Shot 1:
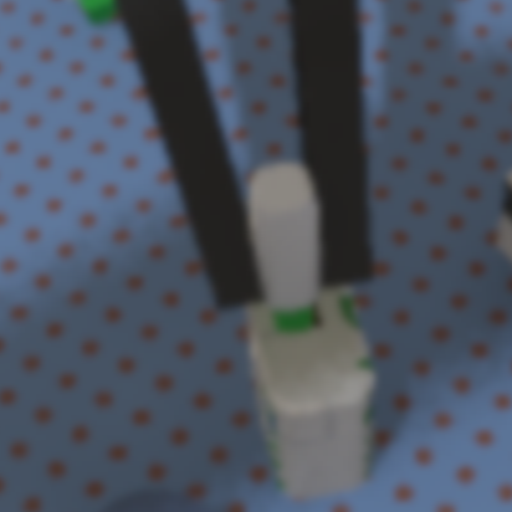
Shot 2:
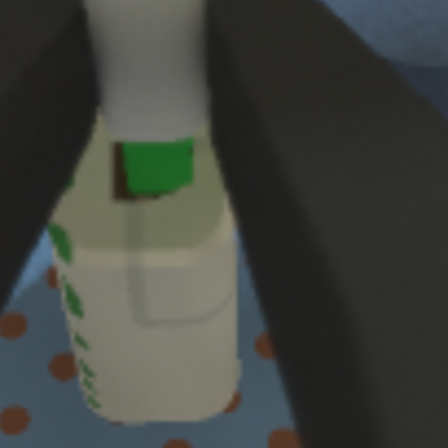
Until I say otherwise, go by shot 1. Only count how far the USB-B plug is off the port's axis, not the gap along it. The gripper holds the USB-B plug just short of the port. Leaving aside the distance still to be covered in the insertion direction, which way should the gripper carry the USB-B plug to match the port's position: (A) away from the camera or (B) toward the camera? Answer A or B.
A

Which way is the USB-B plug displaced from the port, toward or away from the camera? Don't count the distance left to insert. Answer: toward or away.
toward

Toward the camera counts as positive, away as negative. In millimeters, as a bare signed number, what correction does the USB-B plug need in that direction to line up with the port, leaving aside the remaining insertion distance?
-1.0

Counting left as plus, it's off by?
1.8 mm
